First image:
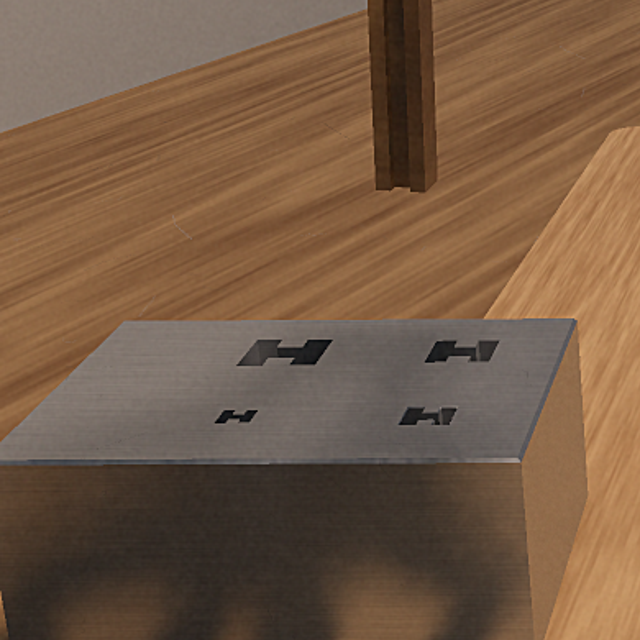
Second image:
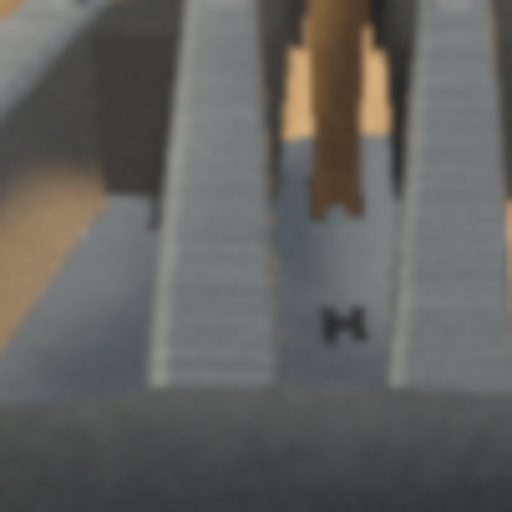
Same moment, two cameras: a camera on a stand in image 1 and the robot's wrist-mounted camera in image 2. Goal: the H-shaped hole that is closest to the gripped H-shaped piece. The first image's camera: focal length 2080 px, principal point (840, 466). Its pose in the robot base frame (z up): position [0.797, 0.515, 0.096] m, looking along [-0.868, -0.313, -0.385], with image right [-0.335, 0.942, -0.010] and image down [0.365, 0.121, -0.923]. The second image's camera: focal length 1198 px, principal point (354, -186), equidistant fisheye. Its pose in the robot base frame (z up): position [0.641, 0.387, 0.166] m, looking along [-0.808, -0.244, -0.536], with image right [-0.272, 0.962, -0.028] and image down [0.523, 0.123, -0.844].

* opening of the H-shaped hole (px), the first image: (428, 415)
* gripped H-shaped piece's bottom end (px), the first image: (407, 185)
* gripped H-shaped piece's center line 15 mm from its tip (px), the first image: (403, 89)
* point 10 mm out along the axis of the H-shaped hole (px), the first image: (422, 357)
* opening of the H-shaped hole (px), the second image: (344, 324)
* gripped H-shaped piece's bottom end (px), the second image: (335, 198)
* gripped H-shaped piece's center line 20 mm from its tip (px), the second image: (336, 115)
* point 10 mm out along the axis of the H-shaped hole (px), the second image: (342, 294)
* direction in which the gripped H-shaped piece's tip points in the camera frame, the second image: [-0.02, 0.85, 0.52]
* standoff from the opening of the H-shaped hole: 38 mm
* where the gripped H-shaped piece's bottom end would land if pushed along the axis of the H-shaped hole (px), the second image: (344, 324)
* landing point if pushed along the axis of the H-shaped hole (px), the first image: (428, 415)
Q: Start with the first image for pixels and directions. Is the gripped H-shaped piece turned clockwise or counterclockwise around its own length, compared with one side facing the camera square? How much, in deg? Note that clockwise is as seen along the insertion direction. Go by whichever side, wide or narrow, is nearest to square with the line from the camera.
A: 15 degrees clockwise
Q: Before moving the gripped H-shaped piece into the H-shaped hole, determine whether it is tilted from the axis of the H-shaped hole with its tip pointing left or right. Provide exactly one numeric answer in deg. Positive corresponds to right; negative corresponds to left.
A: -3
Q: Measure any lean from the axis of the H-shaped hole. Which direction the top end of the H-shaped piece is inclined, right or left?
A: It is inclined to the right.
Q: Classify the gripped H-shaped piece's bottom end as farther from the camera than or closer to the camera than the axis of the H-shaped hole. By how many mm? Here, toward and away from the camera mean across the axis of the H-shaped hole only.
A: 0 mm
